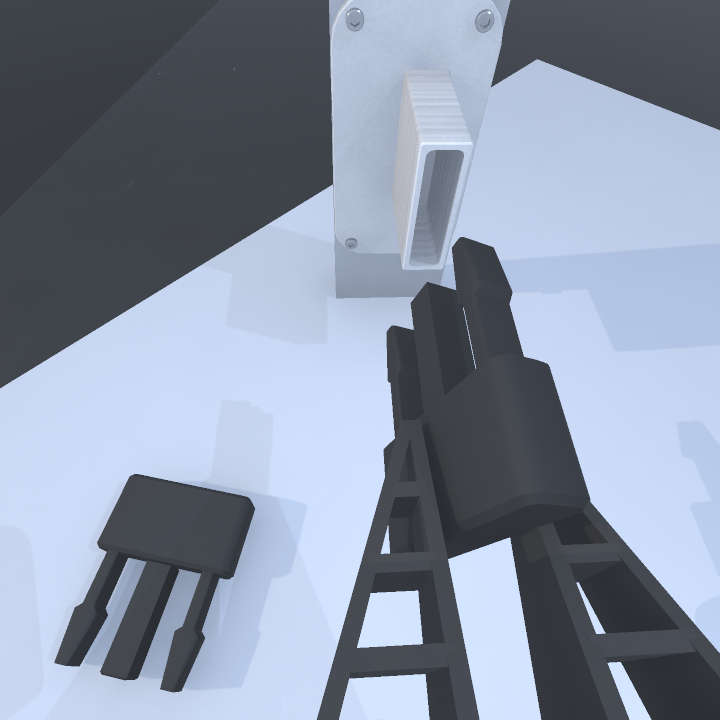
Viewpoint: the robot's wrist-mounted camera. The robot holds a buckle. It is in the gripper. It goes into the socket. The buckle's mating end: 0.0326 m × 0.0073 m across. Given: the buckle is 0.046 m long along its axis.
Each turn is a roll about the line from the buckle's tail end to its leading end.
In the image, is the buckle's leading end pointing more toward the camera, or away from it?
Away

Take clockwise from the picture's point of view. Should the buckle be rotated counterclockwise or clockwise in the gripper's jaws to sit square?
Counterclockwise
